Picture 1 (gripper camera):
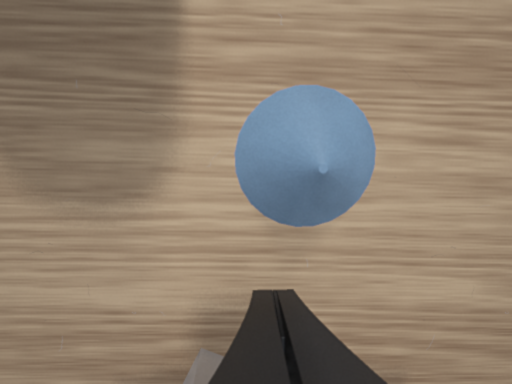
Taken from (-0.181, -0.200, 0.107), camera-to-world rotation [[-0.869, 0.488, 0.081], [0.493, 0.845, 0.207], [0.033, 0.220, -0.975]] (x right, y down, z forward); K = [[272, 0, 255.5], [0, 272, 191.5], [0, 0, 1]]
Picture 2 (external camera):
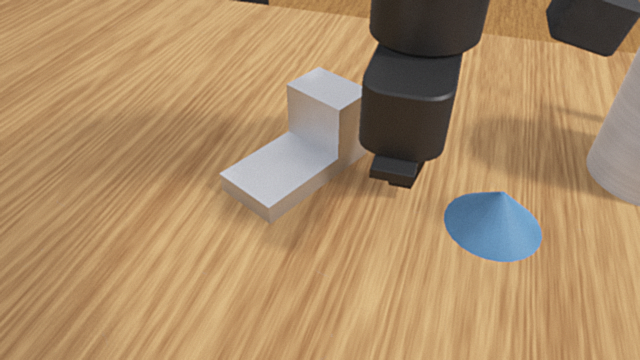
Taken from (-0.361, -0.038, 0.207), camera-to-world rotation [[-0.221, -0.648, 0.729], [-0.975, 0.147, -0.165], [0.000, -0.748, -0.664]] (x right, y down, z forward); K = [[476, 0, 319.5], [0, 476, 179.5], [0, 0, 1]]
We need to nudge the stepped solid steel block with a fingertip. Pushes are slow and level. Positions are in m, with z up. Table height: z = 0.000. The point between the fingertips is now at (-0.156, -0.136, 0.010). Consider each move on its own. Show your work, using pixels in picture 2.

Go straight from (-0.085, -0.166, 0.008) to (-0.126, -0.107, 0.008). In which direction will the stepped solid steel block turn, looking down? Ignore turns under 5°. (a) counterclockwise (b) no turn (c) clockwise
Center of mass: (311, 138)
Path: (406, 113) to (343, 159)
Looking along the push, its line passes 0.021 m left of the center of mass.
Pushing on the left turns it clockwise.
Answer: c

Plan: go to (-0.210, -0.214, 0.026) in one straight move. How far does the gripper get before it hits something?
Path of the gripper's tip: (401, 179) to (573, 200)
Height above the table: 0.010 m to 0.026 m
After 0.042 m, a finger hits the cone at (482, 198).
Answer: About 0.042 m

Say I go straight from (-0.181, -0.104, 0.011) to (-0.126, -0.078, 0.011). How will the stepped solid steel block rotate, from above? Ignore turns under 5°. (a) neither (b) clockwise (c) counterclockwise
Center of mass: (311, 138)
Path: (364, 215) to (300, 161)
Looking along the push, its line passes 0.014 m left of the center of mass.
Pushing on the left turns it clockwise.
Answer: b
